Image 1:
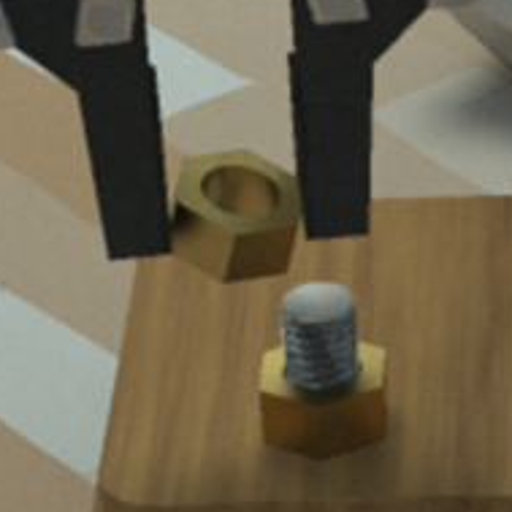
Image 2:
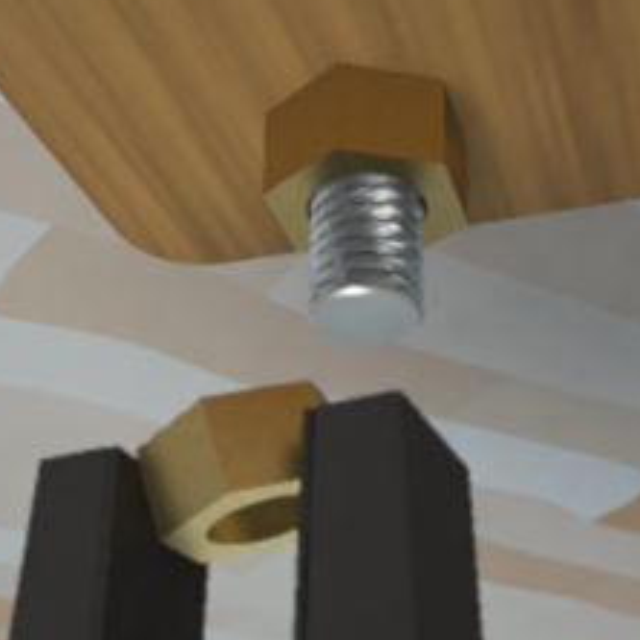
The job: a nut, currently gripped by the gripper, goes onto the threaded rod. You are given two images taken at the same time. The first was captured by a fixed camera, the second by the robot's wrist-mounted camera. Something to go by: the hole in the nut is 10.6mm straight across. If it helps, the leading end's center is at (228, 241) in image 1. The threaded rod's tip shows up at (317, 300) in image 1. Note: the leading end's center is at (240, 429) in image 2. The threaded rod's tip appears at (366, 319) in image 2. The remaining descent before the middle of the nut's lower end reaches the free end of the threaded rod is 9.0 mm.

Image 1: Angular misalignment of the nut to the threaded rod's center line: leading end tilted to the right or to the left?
Left
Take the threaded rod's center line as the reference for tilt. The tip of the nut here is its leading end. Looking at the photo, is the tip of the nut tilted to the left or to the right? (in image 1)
To the left.
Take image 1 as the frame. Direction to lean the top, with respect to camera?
Away from the camera.
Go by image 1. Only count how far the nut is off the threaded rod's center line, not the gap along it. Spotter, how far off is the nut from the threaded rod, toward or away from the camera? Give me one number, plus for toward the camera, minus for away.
-1.5 mm
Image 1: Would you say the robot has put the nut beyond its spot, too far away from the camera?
Yes
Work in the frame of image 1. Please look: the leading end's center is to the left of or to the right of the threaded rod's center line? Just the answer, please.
Left
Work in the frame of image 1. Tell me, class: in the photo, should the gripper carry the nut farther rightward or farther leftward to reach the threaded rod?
It should carry it farther rightward.
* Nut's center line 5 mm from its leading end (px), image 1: (235, 212)
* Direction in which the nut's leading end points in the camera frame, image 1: [-0.24, 0.82, 0.52]
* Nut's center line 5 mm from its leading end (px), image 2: (255, 482)
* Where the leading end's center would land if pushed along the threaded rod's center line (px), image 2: (243, 334)
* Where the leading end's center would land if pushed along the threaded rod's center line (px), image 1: (233, 301)
